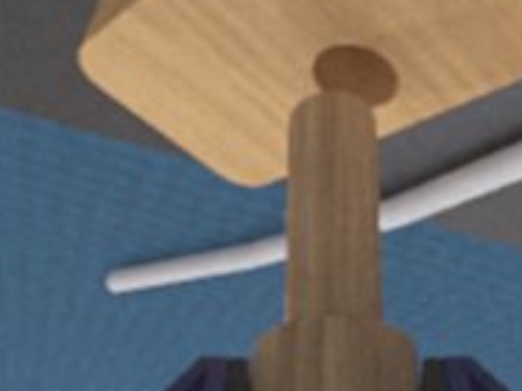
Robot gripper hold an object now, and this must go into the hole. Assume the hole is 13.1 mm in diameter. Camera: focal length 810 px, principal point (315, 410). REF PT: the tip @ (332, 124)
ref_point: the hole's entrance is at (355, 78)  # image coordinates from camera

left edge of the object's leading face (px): (288, 118)
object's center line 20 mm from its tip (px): (333, 238)
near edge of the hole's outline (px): (364, 47)
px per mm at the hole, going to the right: 6.8
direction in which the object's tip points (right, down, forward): [0.00, -0.92, 0.39]
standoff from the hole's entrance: 7.6 mm
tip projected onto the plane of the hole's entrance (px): (343, 82)
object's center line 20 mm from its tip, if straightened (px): (299, 242)
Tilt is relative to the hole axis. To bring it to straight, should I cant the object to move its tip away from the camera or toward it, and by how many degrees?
Tip toward the camera, 7°
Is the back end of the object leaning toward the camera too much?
Yes
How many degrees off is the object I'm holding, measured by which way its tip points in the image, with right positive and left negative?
-13°
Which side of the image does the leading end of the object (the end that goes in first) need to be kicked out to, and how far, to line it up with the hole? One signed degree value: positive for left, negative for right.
-13°
